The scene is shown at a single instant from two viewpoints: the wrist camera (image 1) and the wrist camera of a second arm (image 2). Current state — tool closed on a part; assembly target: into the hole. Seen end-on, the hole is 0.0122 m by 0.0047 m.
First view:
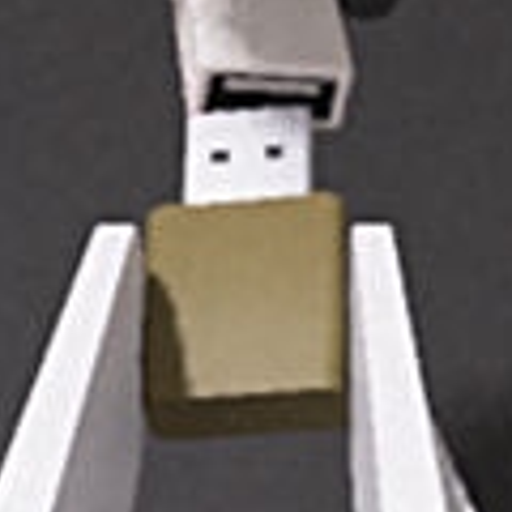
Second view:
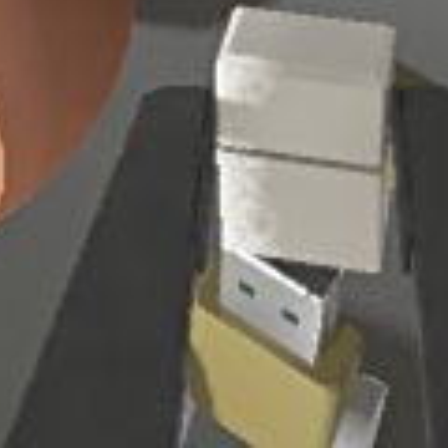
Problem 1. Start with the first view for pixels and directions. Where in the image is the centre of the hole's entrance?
(271, 97)
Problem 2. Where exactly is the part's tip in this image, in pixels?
(251, 123)
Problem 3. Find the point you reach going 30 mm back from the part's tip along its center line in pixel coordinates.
(246, 383)
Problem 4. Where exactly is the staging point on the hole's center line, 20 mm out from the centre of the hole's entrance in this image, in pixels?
(297, 238)
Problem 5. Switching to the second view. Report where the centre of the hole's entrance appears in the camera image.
(306, 228)
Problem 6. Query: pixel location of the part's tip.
(283, 253)
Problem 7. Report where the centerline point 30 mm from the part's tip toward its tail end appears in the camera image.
(267, 399)
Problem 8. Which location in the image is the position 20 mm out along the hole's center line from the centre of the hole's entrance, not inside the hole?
(306, 366)
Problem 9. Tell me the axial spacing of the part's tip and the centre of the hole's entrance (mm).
4.1 mm
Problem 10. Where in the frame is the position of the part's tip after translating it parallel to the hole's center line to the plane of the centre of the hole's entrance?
(282, 224)
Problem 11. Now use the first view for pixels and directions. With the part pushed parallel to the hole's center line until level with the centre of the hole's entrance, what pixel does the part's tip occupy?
(247, 96)
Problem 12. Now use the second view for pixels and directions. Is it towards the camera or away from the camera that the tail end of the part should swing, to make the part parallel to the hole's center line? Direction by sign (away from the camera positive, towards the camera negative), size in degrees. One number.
-10
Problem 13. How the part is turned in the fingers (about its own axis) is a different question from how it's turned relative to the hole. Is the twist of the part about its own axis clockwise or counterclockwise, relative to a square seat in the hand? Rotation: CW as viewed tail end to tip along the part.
counterclockwise
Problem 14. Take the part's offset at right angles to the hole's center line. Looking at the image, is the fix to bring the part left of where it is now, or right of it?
The fix is to bring it right.
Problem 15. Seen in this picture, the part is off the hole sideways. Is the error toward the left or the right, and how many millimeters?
Toward the left, 2.4 mm
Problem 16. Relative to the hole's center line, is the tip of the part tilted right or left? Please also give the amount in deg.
right, 4°
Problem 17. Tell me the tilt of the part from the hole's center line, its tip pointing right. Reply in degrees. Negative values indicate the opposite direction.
4
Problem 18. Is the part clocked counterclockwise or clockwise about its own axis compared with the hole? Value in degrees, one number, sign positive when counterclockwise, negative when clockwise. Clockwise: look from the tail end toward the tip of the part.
19
